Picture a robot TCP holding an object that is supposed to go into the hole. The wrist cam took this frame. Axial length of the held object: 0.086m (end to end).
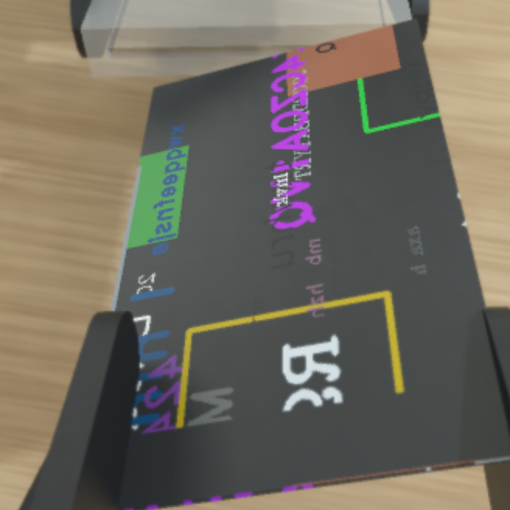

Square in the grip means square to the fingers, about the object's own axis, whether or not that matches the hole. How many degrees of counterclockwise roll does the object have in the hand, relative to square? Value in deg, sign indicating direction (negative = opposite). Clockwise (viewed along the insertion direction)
15.8
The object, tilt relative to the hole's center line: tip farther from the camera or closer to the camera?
closer
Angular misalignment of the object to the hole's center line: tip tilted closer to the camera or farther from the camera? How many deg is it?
closer, 2.9°
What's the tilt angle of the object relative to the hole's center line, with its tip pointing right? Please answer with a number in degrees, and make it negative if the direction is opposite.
-0.9
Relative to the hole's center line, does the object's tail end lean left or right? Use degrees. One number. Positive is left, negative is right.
-0.9
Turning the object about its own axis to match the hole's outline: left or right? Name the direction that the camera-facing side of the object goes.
right
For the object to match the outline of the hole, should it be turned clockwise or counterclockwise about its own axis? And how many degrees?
clockwise, 15.8°
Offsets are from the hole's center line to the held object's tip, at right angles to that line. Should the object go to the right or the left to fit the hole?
It should go to the left.
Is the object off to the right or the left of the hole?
It's off to the right.
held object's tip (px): (280, 55)
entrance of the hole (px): (248, 50)
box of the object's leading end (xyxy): [159, 19, 410, 88]
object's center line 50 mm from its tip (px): (281, 250)
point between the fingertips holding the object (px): (302, 323)
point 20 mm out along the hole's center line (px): (243, 111)
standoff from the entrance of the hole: 2 mm
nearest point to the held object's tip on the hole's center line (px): (247, 55)
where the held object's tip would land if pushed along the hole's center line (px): (280, 51)
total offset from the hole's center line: 7 mm
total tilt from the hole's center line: 3.1°
